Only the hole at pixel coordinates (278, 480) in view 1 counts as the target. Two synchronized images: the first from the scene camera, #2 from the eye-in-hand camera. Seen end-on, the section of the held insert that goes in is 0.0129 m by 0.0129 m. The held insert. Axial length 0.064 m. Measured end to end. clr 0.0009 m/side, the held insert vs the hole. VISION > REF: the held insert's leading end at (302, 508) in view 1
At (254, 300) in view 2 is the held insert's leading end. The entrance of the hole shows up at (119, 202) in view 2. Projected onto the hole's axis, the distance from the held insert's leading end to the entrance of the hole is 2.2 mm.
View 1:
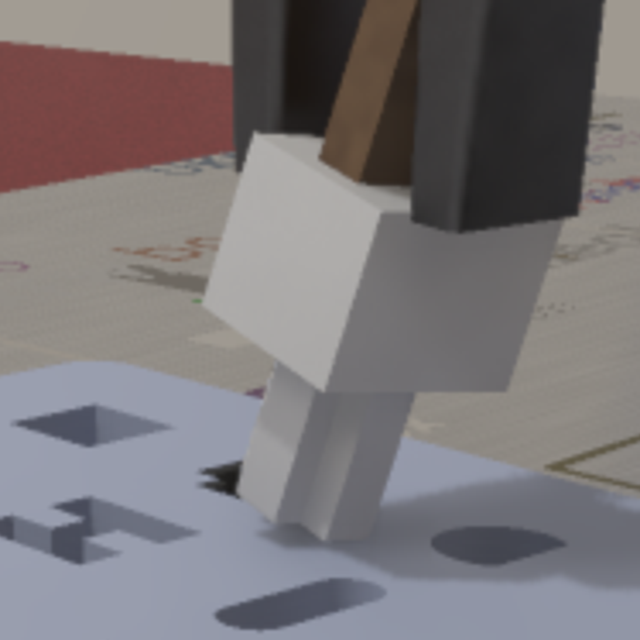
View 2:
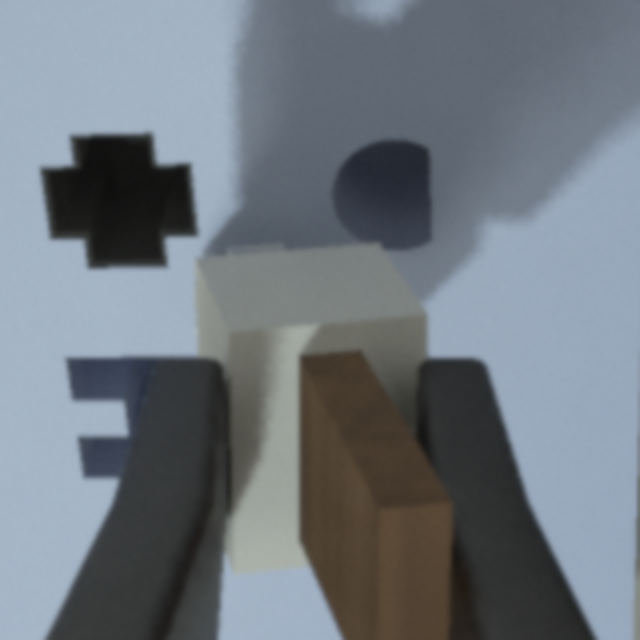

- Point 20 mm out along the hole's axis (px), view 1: (275, 290)
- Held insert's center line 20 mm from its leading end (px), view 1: (361, 321)
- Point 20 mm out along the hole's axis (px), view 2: (89, 300)
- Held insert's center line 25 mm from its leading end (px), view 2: (305, 399)
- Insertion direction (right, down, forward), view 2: [0.06, -0.53, 0.84]
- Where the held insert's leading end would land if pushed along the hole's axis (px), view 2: (256, 289)
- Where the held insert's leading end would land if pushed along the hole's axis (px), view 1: (302, 530)
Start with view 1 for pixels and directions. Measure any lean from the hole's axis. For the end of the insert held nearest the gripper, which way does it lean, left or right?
right
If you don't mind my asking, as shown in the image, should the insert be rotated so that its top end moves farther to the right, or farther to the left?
Its top end should move 17° farther to the left.
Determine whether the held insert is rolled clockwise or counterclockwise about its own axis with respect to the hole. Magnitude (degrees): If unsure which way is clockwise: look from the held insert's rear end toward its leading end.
4° clockwise
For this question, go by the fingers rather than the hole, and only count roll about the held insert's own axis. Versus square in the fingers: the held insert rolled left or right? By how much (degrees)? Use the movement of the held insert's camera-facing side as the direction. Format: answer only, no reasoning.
0°
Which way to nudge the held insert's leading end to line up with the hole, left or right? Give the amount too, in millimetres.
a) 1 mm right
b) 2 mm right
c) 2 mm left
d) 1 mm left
c
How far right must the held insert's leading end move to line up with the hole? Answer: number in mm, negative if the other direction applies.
-2
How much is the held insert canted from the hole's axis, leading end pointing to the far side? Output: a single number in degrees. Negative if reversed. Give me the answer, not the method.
7
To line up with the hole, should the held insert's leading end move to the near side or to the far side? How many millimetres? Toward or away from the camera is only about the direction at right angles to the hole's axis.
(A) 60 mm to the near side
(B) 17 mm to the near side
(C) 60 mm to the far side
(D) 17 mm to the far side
D
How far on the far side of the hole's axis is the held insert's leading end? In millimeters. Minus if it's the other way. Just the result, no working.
-17
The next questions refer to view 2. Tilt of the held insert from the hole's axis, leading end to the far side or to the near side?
Far side
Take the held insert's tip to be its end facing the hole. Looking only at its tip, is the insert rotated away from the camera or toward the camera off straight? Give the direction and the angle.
Away from the camera, 12°
